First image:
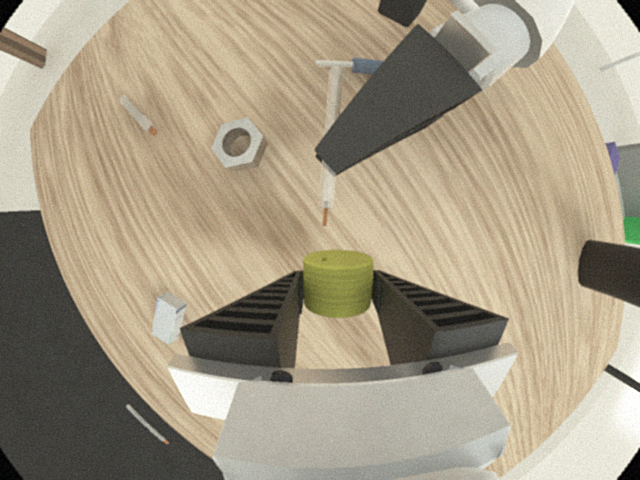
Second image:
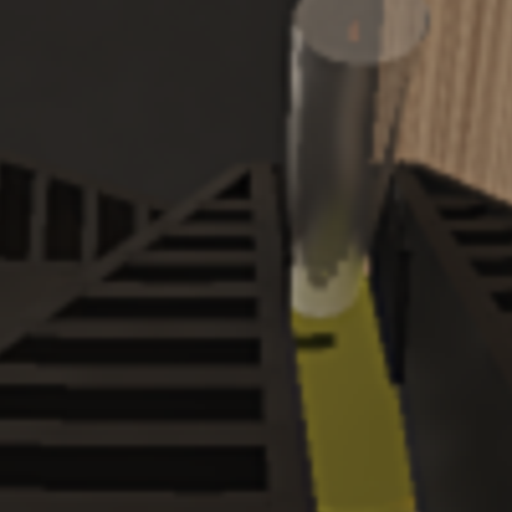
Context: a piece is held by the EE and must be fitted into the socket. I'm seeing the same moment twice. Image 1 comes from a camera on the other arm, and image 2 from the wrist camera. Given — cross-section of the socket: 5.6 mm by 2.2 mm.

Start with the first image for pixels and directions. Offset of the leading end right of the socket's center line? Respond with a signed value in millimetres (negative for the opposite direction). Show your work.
Leading end at (324, 225), socket at (324, 259)
Gap along the axis ≈ 15.4 mm
Pushed straight in, it lands at (324, 259)
Its miss has a component of 0.0 px right
Scale that way ≈ 2.19 px/mm
Offset = 0.0 / 2.19 = 0.0 mm
=> 0.0

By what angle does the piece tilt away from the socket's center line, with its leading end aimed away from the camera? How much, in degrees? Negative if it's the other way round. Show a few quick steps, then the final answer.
Leading end at (324, 225)
50 mm back along its center line: (332, 116)
If it were straight, that would be at (324, 115)
The difference has a component of 0.4 px away from the camera
At about 0.72 px/mm, that's 0.4 / 0.72 = 0.6 mm
Its tail end leans asin(0.6 / 50) = 1° that way, so its leading end points towards the camera
=> -1

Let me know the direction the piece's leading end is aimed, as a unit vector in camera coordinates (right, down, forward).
[-0.08, 0.98, 0.17]

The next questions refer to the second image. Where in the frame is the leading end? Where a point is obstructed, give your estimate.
(317, 305)

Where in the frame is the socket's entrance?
(314, 341)

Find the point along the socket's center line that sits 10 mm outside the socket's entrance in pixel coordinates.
(316, 319)

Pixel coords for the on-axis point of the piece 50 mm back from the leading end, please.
(341, 160)

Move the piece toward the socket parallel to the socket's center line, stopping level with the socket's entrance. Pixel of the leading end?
(314, 341)
